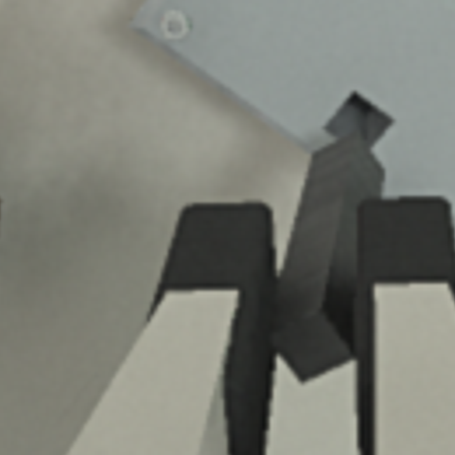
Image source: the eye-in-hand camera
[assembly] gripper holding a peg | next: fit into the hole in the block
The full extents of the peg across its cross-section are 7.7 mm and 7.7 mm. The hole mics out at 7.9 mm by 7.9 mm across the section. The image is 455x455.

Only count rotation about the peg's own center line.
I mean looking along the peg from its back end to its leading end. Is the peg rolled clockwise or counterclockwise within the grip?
Counterclockwise
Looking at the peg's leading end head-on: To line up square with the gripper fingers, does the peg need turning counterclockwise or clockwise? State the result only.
Counterclockwise
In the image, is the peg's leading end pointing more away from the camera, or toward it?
Away
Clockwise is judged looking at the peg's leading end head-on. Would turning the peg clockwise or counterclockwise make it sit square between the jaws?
Counterclockwise
